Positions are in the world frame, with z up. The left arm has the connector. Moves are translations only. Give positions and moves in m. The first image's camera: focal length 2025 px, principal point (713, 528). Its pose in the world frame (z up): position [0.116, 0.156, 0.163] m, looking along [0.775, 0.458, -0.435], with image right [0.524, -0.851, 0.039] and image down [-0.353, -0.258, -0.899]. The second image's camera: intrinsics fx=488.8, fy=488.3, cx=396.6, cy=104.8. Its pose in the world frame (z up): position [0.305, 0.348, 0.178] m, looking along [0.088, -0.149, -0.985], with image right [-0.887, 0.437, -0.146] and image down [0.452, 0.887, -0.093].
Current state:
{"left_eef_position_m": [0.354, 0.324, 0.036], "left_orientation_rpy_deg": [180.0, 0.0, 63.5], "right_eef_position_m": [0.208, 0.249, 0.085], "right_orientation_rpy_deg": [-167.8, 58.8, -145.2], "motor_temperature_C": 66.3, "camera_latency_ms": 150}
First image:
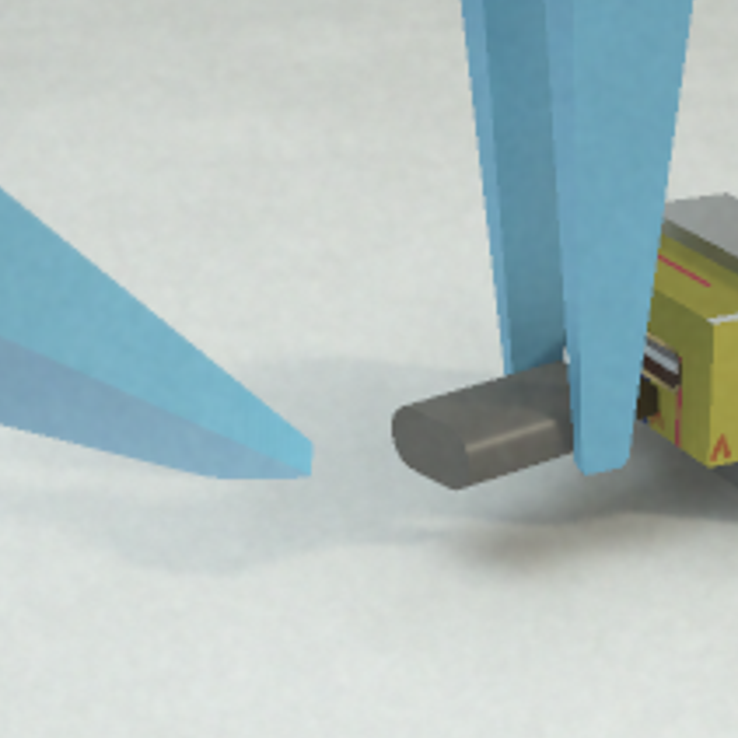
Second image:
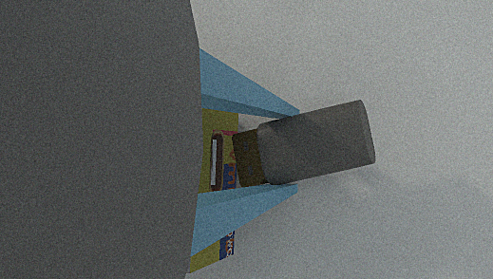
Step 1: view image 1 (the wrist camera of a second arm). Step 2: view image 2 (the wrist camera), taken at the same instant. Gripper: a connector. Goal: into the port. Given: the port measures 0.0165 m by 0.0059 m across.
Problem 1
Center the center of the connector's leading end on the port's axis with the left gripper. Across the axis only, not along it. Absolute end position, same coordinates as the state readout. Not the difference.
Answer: [0.354, 0.324, 0.040]

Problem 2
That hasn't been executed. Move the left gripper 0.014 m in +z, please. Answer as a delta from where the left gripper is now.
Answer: [0.000, 0.000, 0.014]

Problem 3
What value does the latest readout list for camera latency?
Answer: 150 ms
